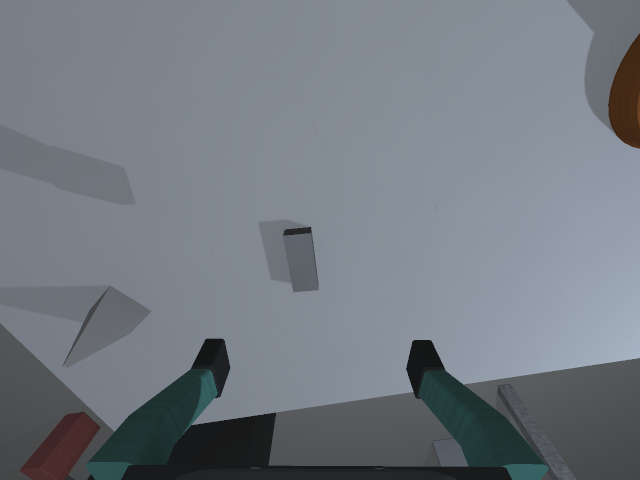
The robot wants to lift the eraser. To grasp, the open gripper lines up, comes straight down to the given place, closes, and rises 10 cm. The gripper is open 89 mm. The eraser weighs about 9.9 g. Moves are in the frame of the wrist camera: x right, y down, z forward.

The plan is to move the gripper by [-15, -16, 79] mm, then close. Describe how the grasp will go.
The fingers miss it, and close on air.

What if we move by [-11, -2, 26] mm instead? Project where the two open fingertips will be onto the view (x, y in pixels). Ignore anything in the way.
[224, 331] and [375, 332]

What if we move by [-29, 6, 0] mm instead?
[168, 366] and [349, 367]

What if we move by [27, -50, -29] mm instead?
[273, 255] and [505, 257]

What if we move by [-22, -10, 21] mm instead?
[202, 320] and [358, 321]
